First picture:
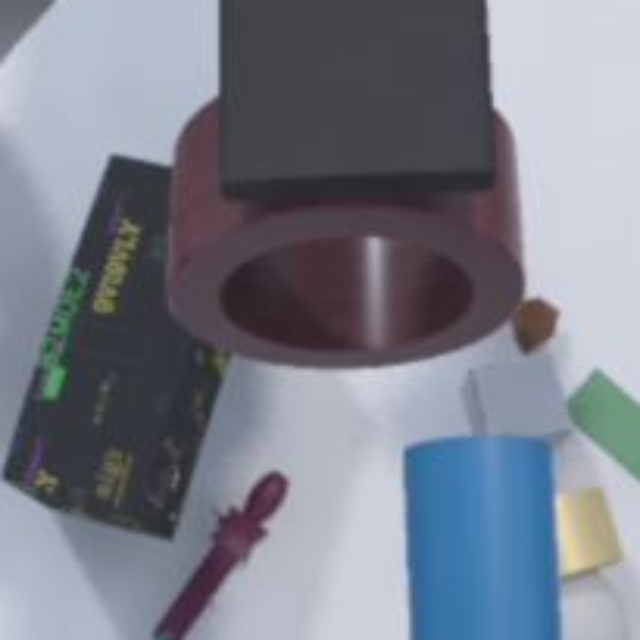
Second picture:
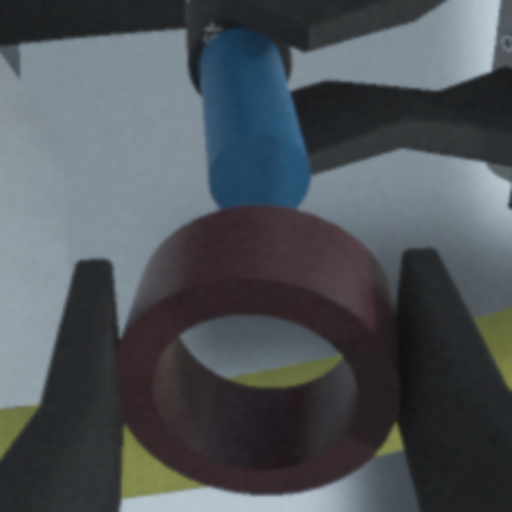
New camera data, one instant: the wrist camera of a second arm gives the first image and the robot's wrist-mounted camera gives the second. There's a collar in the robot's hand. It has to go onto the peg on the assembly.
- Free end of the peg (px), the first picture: (477, 449)
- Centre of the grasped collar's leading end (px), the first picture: (346, 299)
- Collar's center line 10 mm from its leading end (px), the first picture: (345, 211)
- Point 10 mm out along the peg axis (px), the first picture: (472, 347)
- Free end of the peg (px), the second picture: (259, 180)
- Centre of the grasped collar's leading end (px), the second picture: (265, 317)
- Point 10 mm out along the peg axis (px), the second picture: (266, 218)
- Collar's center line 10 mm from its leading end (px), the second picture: (258, 366)
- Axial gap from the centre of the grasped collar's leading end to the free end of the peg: 15.5 mm
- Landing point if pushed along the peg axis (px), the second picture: (256, 251)
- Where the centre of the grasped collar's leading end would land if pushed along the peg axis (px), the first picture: (352, 455)
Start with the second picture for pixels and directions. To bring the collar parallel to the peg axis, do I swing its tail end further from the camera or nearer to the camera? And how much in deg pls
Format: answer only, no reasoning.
2 deg further
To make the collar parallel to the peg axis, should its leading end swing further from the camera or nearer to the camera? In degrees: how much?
2 deg nearer
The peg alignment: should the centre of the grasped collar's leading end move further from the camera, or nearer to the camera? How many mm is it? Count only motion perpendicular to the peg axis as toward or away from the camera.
11.6 mm nearer
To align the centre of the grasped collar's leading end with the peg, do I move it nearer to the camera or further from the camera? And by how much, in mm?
11.6 mm nearer
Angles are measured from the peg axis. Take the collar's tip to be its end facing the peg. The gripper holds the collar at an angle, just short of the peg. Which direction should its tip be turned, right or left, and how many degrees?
Left, 9 degrees
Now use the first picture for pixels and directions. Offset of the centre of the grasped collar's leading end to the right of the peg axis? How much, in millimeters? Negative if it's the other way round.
-11.8
